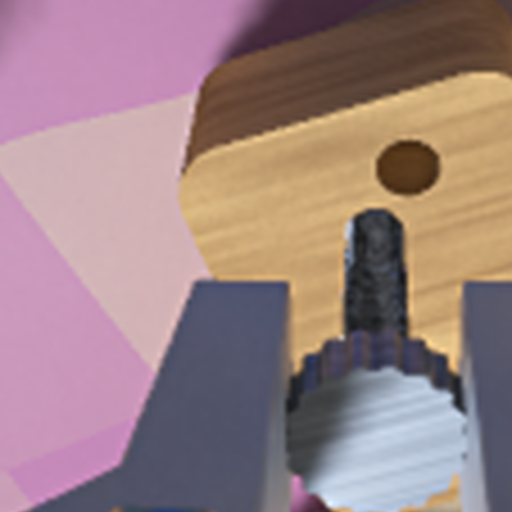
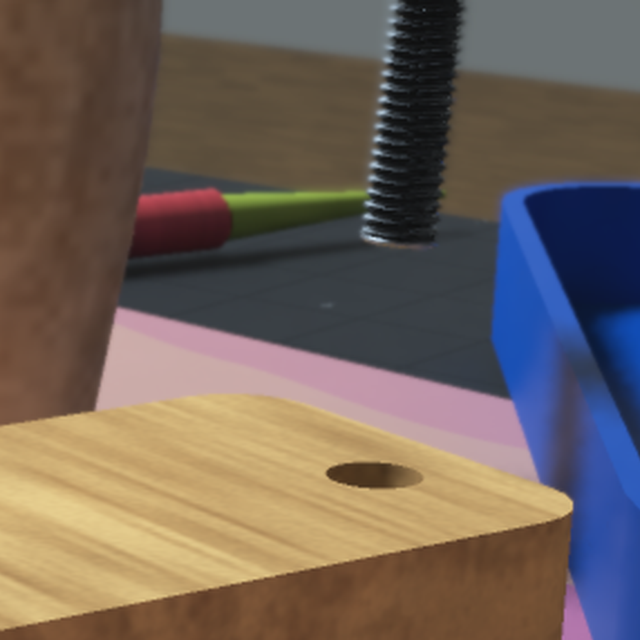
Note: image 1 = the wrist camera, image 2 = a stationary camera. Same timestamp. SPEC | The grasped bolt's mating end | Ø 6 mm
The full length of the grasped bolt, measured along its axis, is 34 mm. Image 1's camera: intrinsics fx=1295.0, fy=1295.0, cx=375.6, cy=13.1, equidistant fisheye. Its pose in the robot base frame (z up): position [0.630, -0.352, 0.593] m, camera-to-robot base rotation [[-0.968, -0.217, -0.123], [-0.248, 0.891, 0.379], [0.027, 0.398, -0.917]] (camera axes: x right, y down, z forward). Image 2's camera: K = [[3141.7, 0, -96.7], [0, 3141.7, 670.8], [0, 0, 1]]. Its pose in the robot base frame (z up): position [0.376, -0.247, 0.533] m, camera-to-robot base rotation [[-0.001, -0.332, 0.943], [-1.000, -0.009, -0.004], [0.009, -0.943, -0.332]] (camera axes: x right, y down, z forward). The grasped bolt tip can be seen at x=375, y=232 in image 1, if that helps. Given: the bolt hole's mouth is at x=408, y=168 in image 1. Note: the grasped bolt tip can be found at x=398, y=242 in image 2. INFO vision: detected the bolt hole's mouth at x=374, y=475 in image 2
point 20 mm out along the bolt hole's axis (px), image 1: x=418, y=270
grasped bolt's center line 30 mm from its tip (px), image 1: x=375, y=410
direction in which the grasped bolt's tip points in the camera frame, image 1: [0.00, -0.32, 0.95]
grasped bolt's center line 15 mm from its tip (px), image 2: x=424, y=40
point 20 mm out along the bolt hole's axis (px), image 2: x=390, y=213
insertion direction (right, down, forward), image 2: [-0.01, 0.94, 0.33]
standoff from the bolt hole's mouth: 1.69 cm
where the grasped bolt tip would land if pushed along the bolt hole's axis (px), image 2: x=384, y=459
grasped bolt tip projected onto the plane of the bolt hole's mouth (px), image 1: x=371, y=149
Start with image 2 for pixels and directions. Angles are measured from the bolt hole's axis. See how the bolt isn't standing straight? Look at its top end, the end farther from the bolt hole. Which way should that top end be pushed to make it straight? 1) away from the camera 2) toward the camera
2
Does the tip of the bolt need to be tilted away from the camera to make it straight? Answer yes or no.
yes
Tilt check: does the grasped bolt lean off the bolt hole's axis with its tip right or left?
left
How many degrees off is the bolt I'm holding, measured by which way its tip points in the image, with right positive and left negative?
-4°
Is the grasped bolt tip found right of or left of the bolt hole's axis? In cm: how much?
right, 0.07 cm
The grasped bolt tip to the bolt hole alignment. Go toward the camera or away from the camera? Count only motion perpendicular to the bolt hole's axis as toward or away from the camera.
toward
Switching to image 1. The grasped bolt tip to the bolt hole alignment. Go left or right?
right
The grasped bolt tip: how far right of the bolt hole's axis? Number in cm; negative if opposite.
-0.39
